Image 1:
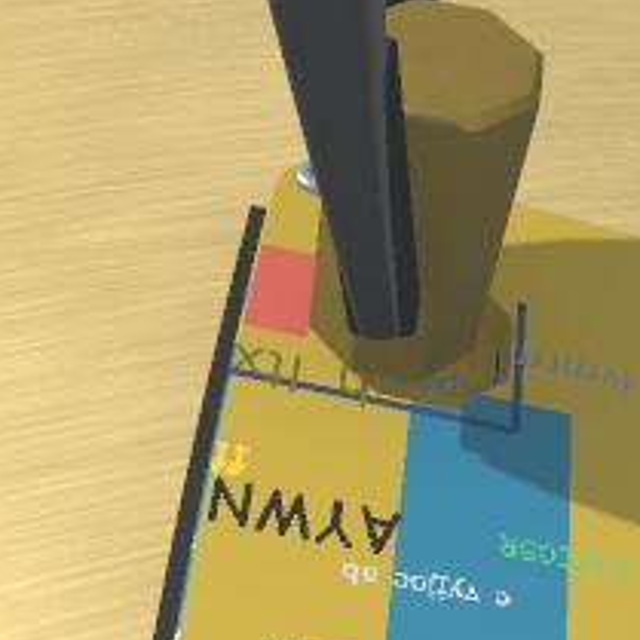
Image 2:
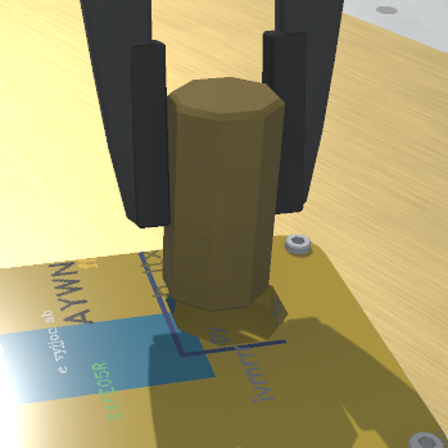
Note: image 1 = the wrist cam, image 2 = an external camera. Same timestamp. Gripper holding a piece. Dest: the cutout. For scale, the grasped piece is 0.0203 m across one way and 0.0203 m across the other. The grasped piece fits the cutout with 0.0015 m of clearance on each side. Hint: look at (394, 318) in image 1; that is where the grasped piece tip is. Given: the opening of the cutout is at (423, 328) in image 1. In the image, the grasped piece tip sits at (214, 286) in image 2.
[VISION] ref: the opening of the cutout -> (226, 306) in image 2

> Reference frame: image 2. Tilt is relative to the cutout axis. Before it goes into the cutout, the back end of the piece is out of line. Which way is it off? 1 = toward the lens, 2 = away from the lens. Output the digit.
2
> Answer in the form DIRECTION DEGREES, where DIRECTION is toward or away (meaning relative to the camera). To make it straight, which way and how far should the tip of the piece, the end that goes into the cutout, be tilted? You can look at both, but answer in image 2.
away 6
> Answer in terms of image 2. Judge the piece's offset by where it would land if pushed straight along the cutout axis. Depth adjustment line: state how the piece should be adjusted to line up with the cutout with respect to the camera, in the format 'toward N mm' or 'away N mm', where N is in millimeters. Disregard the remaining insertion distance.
toward 3.5 mm
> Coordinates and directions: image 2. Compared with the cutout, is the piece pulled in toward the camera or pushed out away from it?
Pushed out
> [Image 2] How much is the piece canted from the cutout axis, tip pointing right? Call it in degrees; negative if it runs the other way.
2
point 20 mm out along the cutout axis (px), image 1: (466, 222)
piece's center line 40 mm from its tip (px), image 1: (442, 65)
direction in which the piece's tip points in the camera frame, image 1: [-0.22, 0.50, 0.84]
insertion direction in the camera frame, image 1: [-0.32, 0.48, 0.82]
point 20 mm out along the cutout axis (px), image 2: (234, 226)
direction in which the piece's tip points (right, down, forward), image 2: [0.02, 0.85, 0.53]
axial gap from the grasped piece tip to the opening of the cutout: 2.2 mm
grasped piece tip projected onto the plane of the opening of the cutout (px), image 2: (213, 295)
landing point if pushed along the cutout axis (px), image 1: (390, 329)
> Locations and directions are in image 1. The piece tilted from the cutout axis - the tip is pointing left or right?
right
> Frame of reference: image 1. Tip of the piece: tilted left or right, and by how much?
Right by 6°
